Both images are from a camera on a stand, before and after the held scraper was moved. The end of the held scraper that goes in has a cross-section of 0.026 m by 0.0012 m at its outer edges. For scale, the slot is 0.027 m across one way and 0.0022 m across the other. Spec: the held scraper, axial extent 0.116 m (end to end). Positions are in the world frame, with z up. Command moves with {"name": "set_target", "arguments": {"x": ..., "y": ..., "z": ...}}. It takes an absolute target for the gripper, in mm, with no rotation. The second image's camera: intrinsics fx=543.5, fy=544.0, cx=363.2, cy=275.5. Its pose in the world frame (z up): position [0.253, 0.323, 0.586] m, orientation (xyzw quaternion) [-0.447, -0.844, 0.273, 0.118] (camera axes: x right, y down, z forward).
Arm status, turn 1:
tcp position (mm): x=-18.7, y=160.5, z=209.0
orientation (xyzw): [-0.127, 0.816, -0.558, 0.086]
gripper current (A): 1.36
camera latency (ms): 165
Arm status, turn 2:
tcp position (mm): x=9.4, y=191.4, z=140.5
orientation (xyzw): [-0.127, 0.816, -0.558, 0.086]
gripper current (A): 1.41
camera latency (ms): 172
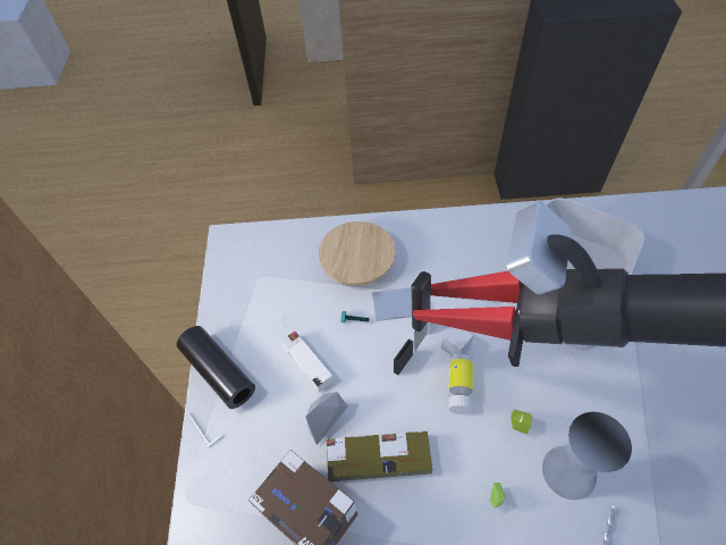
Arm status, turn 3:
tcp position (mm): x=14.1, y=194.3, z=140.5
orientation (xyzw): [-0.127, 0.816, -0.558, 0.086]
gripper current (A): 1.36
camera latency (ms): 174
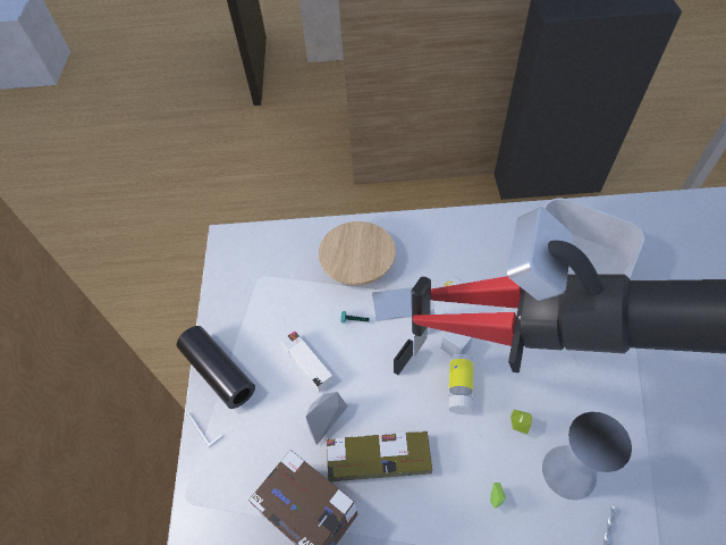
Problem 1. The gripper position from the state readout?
x=14.1, y=194.3, z=140.5
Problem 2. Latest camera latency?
174 ms
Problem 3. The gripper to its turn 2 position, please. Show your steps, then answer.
Now at x=14.1, y=194.3, z=140.5
Move by x=-4.7, y=-2.9, z=0.0
x: 14.1 - 4.7 = 9.4
y: 194.3 - 2.9 = 191.4
z: 140.5 + 0.0 = 140.5
Answer: {"name": "set_target", "arguments": {"x": 9.4, "y": 191.4, "z": 140.5}}
